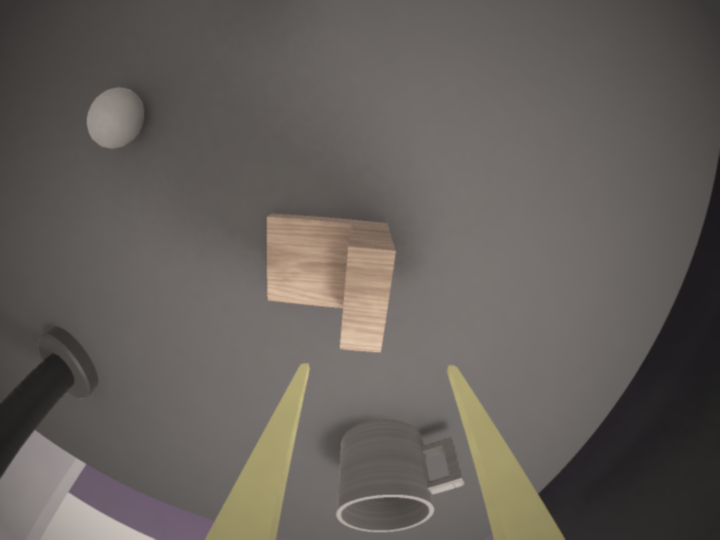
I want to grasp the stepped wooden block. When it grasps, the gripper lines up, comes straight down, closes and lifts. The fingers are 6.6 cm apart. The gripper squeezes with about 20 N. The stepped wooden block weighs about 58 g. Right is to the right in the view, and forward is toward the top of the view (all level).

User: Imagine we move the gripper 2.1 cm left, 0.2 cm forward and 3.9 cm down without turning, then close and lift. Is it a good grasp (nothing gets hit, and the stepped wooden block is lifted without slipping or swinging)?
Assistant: Yes.

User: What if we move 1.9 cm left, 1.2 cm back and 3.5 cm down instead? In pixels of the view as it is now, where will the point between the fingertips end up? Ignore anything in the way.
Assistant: [344, 346]

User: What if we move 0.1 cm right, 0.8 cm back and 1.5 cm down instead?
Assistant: [379, 362]

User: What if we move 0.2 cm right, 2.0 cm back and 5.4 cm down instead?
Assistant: [377, 340]
